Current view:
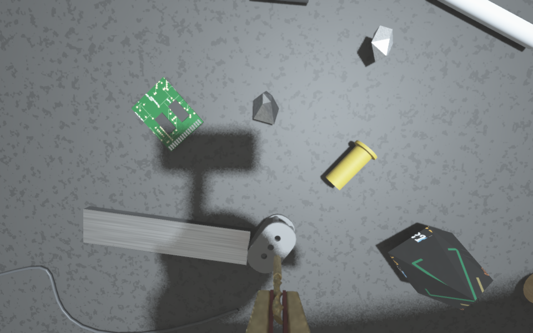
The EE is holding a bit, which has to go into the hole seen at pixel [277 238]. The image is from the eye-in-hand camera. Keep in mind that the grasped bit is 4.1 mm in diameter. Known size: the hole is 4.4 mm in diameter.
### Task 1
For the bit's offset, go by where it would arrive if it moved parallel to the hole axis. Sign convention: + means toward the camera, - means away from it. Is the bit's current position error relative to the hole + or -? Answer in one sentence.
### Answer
The error is +.
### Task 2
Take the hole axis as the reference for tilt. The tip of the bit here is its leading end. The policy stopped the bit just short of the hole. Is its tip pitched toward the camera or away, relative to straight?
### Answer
Its tip is pitched away from the camera.
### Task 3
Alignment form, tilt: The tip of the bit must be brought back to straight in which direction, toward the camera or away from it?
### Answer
The tip must be brought back 12° toward the camera.
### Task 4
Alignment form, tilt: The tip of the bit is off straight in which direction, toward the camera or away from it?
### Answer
The tip is off straight by 12° away from the camera.
